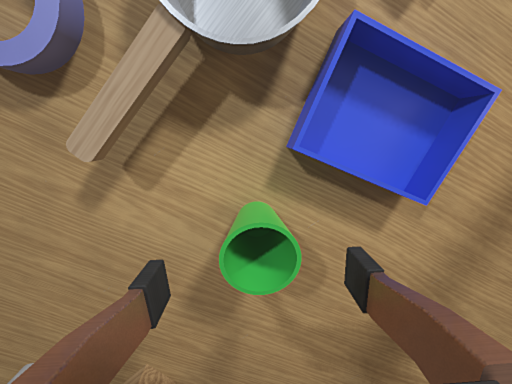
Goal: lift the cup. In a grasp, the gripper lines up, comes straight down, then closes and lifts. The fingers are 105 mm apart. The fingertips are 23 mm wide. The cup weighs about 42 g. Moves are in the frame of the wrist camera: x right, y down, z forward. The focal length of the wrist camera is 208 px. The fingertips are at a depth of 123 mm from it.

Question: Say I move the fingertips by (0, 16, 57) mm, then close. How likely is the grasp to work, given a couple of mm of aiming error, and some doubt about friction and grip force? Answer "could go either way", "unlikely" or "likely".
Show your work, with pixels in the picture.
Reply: Open fingertips: (195, 269) and (316, 261)
Their height above the table: 56 mm
Way in: clear.
The fingers overlap it by 20 mm from their tips.
Width at the pads: 59 mm
Once gripped, the pads press on it about 10° from head-on.
Weight: about 42 g
Center of mass: (258, 235), 20 mm horizontally from the middle of where it's gripped
The pads can hold that.
Answer: likely

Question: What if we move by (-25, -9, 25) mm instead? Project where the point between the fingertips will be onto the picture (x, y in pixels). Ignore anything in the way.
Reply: (222, 245)

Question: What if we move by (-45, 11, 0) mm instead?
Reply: (180, 291)

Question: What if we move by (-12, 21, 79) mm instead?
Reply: (244, 263)

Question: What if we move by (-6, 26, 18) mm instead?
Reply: (248, 300)

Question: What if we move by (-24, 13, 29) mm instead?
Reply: (224, 274)

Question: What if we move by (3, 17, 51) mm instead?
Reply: (260, 269)

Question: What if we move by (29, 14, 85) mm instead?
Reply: (285, 253)

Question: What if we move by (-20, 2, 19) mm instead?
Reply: (227, 264)
